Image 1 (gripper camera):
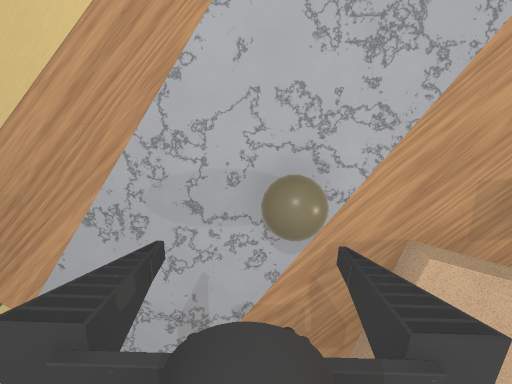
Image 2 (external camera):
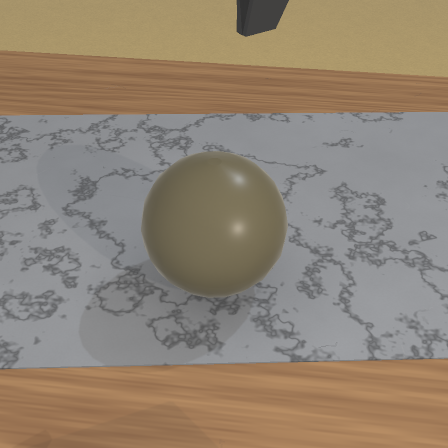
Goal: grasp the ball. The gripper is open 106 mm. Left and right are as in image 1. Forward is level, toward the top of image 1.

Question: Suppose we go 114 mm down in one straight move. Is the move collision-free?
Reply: No
